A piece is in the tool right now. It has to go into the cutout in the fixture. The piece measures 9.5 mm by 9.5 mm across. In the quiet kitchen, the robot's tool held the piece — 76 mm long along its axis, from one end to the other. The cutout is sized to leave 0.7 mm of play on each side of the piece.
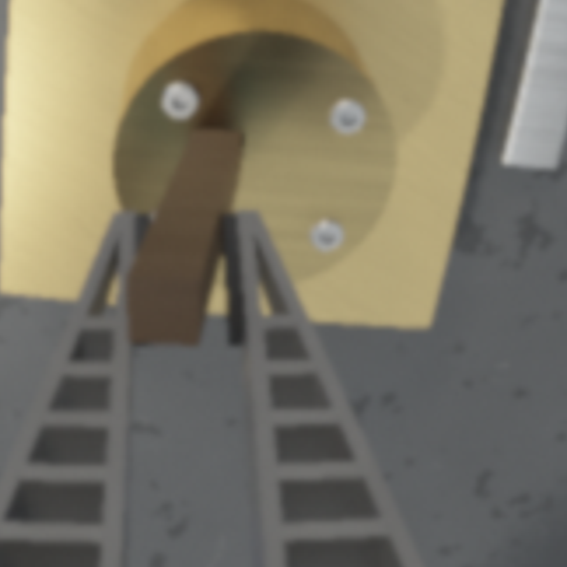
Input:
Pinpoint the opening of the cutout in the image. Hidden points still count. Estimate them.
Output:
(216, 155)

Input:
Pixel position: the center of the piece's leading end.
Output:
(217, 153)

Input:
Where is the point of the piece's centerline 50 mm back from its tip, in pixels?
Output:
(187, 241)

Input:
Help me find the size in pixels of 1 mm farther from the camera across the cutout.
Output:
4.5

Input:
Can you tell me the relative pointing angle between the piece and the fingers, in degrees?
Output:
26°

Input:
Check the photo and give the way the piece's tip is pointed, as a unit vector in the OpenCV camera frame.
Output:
[0.17, -0.20, 0.96]

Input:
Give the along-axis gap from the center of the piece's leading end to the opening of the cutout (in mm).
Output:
2.7 mm

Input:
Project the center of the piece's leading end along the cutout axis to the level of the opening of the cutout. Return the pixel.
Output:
(216, 147)

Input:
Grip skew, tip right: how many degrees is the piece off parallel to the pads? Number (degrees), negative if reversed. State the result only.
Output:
8

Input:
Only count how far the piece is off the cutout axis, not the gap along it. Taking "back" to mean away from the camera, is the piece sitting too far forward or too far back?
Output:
too far forward

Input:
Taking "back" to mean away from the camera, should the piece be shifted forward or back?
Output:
back

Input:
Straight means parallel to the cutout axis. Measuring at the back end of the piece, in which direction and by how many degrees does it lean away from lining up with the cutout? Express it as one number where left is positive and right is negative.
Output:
+6°

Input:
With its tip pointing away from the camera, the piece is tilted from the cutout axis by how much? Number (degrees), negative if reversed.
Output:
9

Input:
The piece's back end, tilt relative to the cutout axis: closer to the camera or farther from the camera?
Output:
Closer
